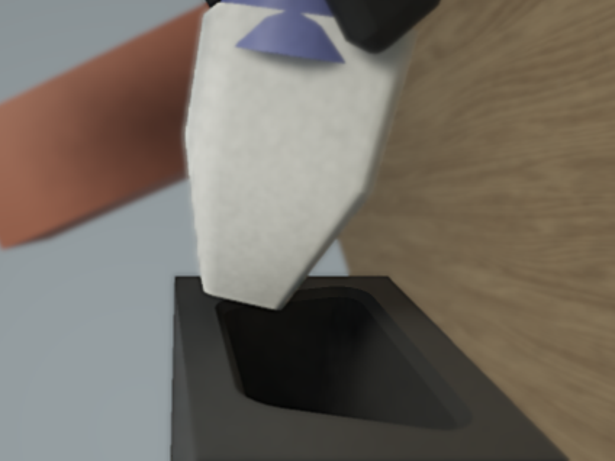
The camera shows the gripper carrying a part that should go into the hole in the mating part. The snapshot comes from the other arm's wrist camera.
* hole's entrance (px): [318, 342]
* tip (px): [236, 281]
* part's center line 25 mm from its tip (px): [288, 32]
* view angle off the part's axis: 75°
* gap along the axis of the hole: 2 mm
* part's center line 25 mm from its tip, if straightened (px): [254, 29]
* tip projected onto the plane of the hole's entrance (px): [235, 300]
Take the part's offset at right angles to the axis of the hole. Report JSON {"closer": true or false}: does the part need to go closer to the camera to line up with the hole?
{"closer": true}
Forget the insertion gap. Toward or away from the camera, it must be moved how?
Toward the camera
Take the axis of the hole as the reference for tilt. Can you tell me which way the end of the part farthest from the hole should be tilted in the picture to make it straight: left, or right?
Left
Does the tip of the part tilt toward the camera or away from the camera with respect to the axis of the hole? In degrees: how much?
toward, 3°
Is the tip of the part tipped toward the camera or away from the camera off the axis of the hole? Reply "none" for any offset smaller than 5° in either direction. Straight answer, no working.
none
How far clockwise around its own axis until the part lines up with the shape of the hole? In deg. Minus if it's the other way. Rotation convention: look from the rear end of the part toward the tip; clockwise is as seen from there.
-1
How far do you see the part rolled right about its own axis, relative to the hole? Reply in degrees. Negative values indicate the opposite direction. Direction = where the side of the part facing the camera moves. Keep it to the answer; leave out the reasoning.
-1
